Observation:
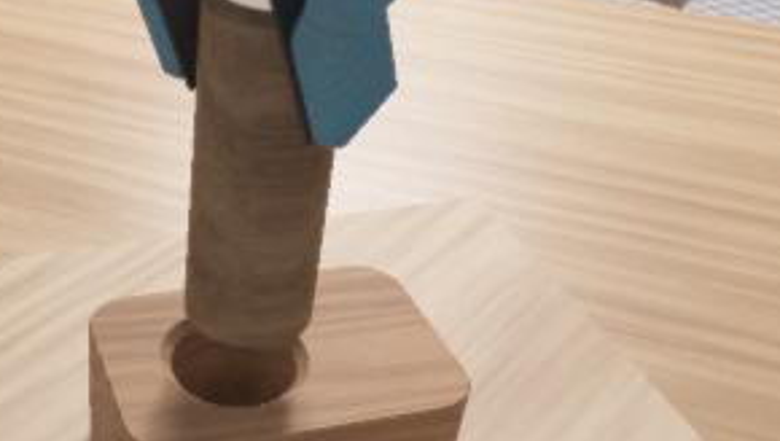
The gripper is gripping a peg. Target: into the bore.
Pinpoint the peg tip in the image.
(246, 316)

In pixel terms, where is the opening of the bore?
(234, 355)

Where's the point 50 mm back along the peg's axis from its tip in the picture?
(273, 49)

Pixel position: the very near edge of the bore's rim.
(229, 398)

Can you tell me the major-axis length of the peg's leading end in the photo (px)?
105 px

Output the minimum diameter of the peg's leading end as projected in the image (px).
63 px

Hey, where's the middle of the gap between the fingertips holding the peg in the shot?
(276, 84)

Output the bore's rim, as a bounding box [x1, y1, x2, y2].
[171, 316, 298, 399]

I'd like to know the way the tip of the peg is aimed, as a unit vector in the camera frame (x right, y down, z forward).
[-0.01, 0.82, 0.58]

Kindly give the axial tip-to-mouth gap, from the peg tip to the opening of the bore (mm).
7.6 mm

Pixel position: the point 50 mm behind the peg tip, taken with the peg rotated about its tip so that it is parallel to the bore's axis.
(273, 52)

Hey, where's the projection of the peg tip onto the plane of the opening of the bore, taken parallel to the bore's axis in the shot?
(243, 349)

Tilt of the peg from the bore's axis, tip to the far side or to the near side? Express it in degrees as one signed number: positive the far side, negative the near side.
-1

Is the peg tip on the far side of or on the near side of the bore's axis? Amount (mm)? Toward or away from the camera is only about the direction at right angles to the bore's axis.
far side, 2.0 mm
